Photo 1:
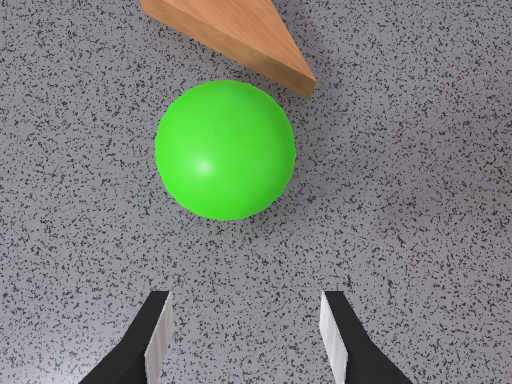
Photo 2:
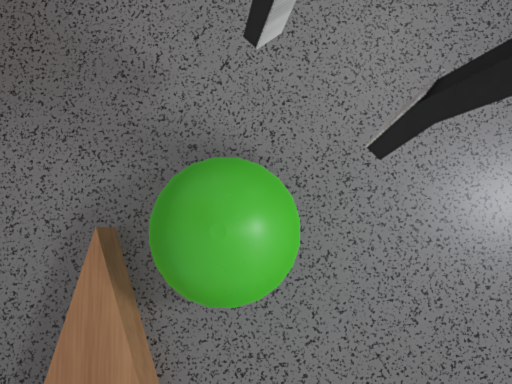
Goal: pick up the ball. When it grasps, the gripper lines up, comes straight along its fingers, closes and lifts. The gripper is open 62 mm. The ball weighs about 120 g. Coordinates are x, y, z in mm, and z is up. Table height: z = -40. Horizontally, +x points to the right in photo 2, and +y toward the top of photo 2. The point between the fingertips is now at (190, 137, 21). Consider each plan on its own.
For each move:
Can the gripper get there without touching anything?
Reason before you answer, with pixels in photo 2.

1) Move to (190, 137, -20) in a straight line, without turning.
Path of the gripper's tip: (321, 87) to (307, 116)
Height above the table: 61 mm to 20 mm
Nothing is in the way.
Answer: Yes

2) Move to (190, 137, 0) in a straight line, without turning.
Path of the gripper's tip: (321, 87) to (313, 103)
Height above the table: 61 mm to 40 mm
Nothing is in the way.
Answer: Yes

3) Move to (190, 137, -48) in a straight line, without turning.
Path of the gripper's tip: (321, 87) to (301, 130)
Height above the table: 61 mm to -8 mm
After 58 mm, a finger hits the table at (360, 161).
Answer: No

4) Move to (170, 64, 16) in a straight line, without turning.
Path of the gripper's tip: (321, 87) to (275, 255)
Height above the table: 61 mm to 56 mm
After 55 mm, a finger hits the ball at (222, 171).
Answer: No
